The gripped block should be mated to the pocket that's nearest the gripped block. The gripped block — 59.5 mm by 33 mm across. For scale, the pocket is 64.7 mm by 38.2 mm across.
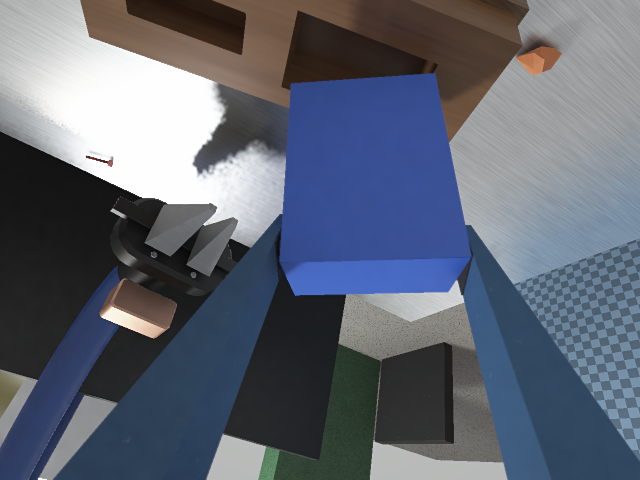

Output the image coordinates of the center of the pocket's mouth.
x=354, y=76
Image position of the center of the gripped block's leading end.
x=361, y=108
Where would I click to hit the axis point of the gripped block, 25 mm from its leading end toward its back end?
x=364, y=151
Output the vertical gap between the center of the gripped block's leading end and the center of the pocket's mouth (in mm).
16.2
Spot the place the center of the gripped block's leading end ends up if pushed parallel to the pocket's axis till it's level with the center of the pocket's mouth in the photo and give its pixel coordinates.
x=365, y=87
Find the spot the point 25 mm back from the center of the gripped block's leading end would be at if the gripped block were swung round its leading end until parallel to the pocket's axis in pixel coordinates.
x=354, y=144
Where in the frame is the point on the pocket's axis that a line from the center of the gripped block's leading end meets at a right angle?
x=349, y=96
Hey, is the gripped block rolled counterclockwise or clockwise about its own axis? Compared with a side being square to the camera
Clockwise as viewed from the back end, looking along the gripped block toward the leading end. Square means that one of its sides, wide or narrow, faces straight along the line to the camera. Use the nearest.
clockwise
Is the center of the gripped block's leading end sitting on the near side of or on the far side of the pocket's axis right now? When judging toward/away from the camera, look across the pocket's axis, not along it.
far side
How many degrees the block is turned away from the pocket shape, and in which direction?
20° counterclockwise
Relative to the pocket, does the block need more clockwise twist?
Yes.
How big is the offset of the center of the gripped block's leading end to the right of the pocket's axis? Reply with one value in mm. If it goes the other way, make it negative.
6.3
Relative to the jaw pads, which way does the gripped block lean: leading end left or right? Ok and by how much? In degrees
6° left
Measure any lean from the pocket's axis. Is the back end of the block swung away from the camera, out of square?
Yes
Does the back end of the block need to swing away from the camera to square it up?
No
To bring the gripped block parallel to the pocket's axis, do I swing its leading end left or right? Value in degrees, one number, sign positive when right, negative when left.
11
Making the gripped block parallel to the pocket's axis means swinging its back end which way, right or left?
left
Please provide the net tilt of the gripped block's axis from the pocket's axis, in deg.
13
